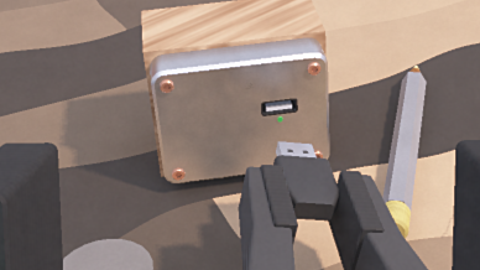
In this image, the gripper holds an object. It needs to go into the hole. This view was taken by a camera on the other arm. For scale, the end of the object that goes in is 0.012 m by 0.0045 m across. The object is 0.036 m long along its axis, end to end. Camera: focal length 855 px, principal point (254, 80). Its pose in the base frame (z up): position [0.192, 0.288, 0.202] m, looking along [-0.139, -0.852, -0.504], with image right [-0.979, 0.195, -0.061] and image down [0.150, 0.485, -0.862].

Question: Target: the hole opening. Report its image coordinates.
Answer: (279, 107)
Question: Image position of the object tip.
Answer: (293, 148)
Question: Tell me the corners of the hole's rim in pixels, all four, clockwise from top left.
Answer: (262, 103), (295, 99), (296, 110), (263, 114)
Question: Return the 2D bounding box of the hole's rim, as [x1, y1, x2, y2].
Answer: [262, 99, 296, 114]
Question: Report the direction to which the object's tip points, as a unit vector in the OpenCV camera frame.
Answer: [-0.13, -0.47, 0.87]
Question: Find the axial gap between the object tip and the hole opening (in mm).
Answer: 26.9 mm
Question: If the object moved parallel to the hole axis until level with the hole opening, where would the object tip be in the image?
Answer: (281, 106)
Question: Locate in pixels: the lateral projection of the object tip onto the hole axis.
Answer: (291, 148)
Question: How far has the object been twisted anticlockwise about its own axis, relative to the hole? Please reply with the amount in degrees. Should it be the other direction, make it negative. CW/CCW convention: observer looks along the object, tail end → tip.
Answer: -14
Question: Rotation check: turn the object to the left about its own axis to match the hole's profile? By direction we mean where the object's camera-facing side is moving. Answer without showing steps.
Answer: yes
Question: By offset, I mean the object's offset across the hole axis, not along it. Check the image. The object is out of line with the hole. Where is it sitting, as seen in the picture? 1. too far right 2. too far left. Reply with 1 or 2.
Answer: 1
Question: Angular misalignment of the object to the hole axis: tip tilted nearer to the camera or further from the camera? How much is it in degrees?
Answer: further, 1°
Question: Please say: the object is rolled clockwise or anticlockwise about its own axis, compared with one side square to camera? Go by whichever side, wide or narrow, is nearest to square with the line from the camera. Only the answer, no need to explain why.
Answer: clockwise
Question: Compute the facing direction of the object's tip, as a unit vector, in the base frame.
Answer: [-0.07, -1.00, -0.03]
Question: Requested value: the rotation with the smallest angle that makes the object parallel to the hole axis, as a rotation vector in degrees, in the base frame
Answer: [-1, 0, 0]
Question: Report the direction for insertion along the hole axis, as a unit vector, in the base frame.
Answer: [-0.07, -1.00, 0.00]
